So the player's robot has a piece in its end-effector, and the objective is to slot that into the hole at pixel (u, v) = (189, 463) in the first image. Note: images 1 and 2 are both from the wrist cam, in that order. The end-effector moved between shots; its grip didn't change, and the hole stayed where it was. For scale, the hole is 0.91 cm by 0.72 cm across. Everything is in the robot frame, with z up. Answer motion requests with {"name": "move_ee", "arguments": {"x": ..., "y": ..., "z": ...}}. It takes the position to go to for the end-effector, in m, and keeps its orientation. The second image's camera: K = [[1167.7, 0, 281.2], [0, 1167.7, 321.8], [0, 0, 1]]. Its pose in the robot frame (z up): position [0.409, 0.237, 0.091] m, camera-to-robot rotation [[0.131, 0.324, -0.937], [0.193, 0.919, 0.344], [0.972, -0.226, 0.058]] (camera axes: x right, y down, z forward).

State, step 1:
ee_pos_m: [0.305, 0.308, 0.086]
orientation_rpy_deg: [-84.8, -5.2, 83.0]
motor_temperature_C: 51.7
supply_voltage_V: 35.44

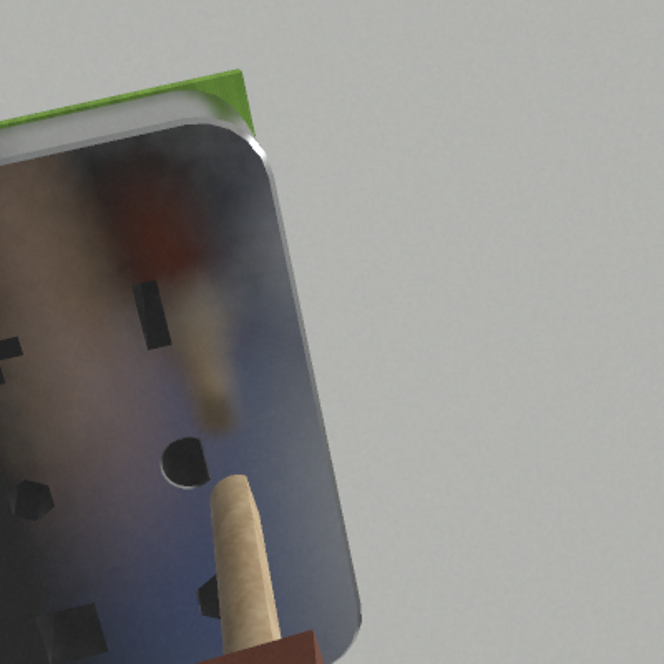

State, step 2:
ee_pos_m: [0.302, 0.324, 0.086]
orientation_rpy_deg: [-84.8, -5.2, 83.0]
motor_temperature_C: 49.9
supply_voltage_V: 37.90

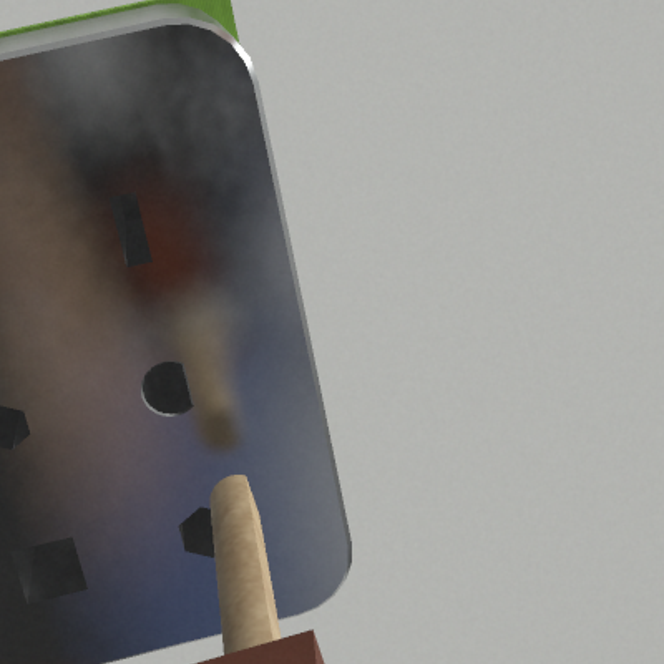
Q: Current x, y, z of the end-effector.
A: [0.302, 0.324, 0.086]

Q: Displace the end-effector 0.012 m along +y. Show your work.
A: Now at [0.302, 0.324, 0.086]
Move by [0.000, 0.012, 0.000]
x: 0.302 + 0.000 = 0.302
y: 0.324 + 0.012 = 0.336
z: 0.086 + 0.000 = 0.086
=> {"name": "move_ee", "arguments": {"x": 0.302, "y": 0.336, "z": 0.086}}

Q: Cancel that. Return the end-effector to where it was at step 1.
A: {"name": "move_ee", "arguments": {"x": 0.305, "y": 0.308, "z": 0.086}}

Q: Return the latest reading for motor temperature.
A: 49.9 C
